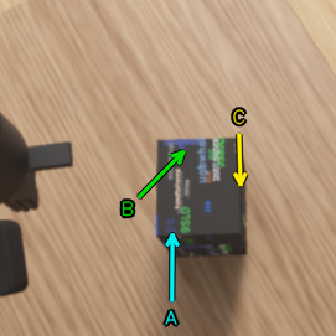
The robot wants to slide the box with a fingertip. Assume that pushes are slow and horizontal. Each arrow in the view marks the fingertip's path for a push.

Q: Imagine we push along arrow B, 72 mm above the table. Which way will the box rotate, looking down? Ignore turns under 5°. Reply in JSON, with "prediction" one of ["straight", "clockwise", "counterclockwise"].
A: {"prediction": "clockwise"}
